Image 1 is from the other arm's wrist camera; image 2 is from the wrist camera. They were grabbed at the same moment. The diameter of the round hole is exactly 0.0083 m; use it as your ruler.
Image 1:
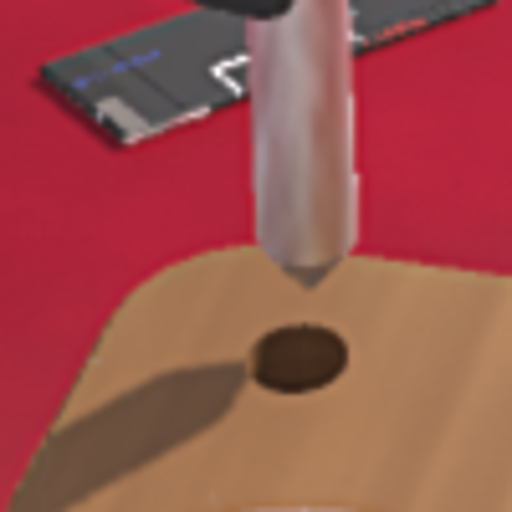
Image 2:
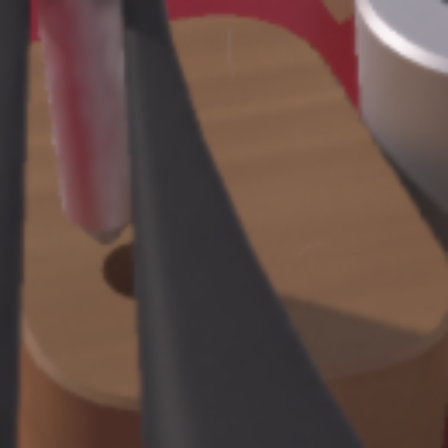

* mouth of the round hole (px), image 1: x=297, y=358
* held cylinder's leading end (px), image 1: x=308, y=284
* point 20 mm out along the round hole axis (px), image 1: x=273, y=164
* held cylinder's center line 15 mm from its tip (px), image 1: x=302, y=129
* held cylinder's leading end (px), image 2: x=106, y=239
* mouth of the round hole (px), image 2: x=143, y=270
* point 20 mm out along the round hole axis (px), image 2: x=145, y=111
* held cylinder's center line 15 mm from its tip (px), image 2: x=92, y=119
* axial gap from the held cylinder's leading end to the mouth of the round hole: 5 mm
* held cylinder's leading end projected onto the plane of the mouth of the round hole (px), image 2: x=106, y=275
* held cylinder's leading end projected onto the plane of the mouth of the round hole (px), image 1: x=314, y=327

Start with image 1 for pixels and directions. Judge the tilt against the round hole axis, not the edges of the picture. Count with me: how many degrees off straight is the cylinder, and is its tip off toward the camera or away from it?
4 degrees, toward the camera.

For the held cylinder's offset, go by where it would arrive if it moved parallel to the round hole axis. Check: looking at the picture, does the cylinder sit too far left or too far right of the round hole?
Too far right

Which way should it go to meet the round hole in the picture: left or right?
Left

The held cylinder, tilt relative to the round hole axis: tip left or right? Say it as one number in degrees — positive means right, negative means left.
-4

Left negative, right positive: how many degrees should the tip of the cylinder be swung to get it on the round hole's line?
4°

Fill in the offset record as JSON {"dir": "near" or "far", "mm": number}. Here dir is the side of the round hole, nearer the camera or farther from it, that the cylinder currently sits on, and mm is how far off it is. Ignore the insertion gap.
{"dir": "far", "mm": 3}

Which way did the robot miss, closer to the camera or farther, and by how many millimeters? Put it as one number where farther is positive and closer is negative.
+3 mm

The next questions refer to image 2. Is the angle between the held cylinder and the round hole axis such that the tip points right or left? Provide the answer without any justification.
right

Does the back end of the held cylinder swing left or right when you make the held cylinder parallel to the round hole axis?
right

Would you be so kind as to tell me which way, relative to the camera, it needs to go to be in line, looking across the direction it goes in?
Away from the camera
